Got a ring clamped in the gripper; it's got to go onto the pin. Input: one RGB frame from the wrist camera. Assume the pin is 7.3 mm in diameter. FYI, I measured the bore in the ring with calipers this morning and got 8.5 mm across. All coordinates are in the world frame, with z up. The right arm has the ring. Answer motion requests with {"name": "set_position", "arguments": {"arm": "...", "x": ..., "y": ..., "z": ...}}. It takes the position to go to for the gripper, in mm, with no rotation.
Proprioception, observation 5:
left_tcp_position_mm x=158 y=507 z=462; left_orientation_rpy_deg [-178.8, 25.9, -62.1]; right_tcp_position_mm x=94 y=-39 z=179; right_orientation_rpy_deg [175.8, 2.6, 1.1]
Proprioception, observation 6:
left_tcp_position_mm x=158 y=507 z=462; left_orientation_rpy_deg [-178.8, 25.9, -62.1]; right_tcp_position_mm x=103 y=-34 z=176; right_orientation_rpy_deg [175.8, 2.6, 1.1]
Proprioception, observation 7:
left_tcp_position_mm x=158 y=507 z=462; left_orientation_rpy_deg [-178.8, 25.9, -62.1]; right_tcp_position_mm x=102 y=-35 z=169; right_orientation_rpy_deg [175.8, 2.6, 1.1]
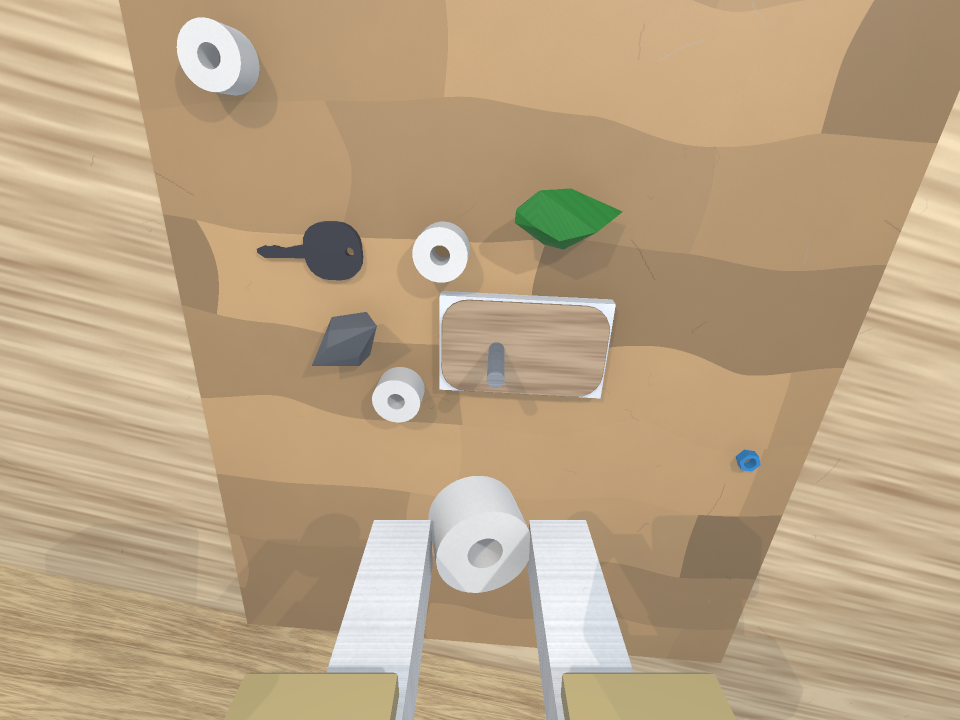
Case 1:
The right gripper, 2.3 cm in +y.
{"name": "set_position", "arguments": {"arm": "right", "x": 102, "y": -12, "z": 169}}
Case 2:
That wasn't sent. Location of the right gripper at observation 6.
x=103 y=-34 z=176
